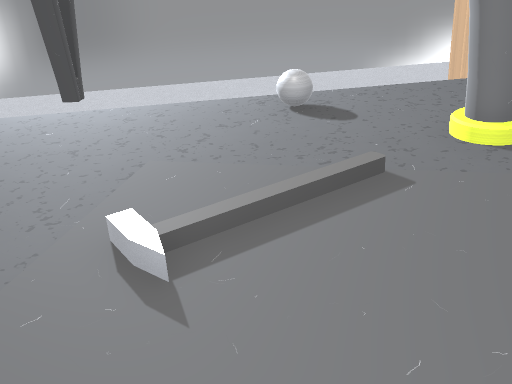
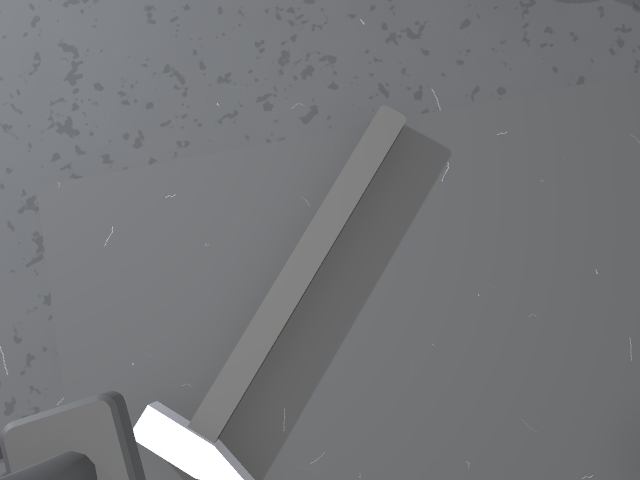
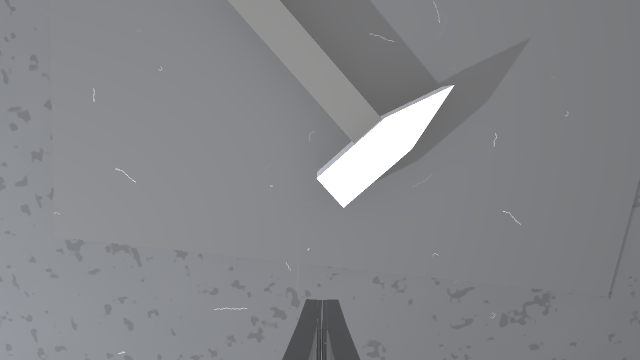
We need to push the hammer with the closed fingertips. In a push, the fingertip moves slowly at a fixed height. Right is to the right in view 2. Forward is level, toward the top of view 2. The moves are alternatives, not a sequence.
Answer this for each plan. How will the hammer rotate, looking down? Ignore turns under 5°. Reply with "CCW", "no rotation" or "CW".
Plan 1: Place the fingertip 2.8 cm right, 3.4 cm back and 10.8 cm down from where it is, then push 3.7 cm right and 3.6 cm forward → no rotation
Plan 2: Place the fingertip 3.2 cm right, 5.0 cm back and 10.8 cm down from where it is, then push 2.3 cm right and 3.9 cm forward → no rotation
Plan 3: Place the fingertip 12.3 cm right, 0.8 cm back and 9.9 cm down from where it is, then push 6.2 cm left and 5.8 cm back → CW
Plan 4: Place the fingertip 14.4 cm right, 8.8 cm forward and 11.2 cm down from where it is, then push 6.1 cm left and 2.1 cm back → CCW
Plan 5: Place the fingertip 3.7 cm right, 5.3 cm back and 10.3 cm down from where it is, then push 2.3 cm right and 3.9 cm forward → no rotation
